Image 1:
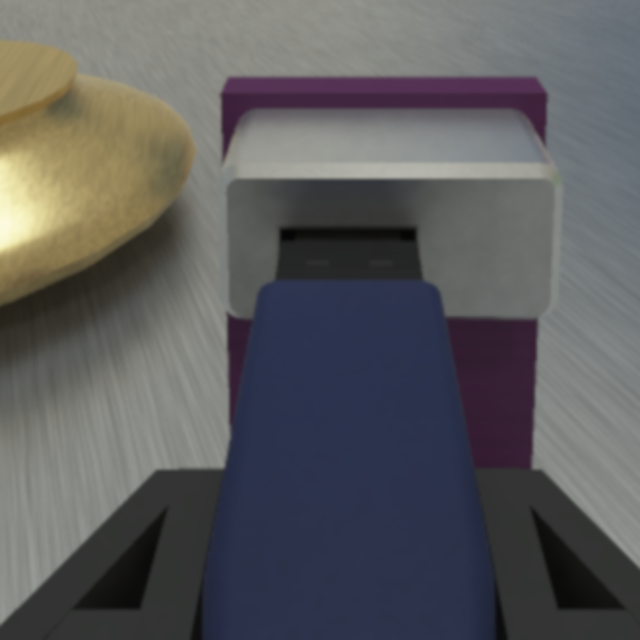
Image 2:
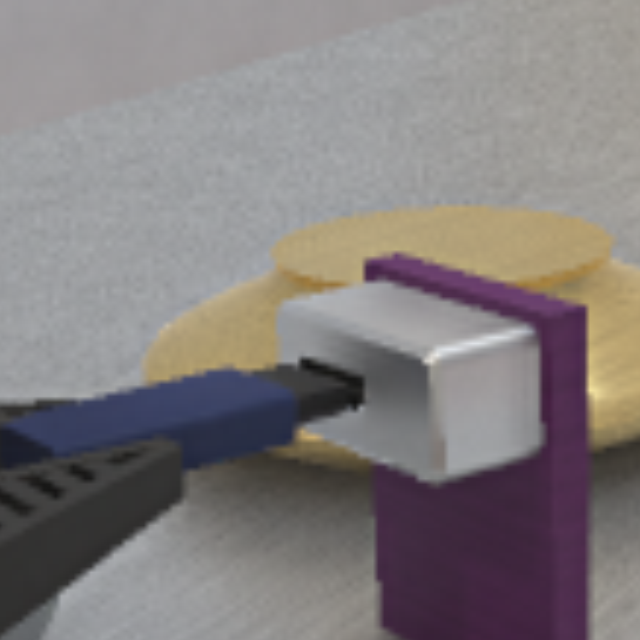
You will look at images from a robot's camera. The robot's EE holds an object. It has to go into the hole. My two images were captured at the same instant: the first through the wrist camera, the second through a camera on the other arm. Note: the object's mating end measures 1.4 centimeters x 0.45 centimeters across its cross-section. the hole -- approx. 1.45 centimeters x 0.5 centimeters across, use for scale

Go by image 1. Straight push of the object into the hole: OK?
Yes. It's lined up and straight, so slide it straight in.
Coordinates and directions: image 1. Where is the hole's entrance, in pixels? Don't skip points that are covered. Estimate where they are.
(347, 249)
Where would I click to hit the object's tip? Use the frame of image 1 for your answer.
(349, 260)
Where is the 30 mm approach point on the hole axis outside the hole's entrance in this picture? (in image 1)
(347, 481)
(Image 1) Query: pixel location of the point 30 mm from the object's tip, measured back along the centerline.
(349, 506)
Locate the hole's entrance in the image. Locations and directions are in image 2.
(332, 385)
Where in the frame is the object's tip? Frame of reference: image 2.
(320, 389)
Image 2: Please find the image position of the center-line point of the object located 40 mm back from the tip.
(49, 456)
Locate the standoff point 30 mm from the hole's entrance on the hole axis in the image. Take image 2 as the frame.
(134, 434)
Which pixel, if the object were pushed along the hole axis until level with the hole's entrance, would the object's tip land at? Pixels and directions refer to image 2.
(332, 386)
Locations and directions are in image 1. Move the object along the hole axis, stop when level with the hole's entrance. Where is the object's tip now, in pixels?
(349, 250)
